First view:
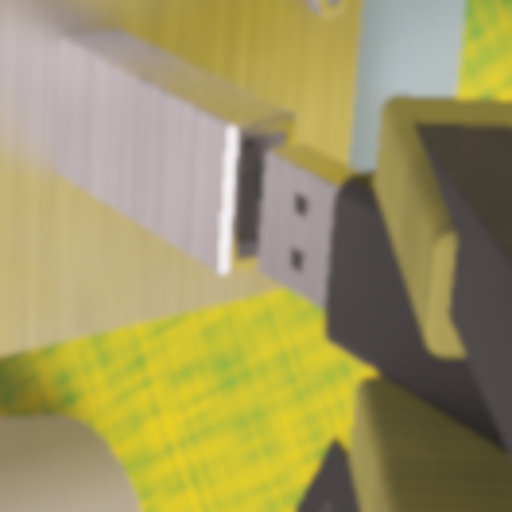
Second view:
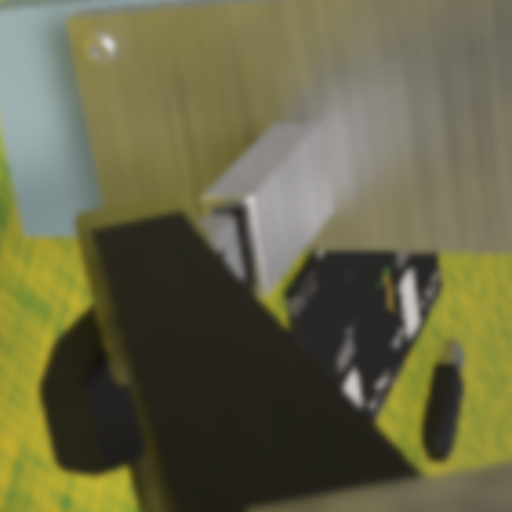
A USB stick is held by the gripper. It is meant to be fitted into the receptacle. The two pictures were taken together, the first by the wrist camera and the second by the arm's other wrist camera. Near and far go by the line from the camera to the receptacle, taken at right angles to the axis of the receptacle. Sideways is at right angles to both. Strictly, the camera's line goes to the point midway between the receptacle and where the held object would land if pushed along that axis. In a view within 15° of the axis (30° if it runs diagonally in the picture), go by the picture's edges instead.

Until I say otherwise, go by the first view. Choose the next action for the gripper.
It's lined up and straight, so slide it straight in.
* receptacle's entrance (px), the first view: (260, 195)
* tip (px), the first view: (279, 206)
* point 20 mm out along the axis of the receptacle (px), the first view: (403, 274)
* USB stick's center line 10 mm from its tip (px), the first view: (350, 244)
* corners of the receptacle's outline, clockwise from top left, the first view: (243, 137), (286, 129), (277, 252), (235, 261)
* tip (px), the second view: (225, 255)
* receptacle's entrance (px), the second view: (233, 247)
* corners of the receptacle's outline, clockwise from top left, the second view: (209, 206), (243, 206), (257, 288), (223, 286)
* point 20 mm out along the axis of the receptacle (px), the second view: (176, 312)
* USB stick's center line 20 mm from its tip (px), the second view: (166, 322)
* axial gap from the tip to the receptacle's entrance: 2.9 mm
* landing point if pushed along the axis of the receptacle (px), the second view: (233, 247)
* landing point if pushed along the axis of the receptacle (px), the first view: (260, 196)
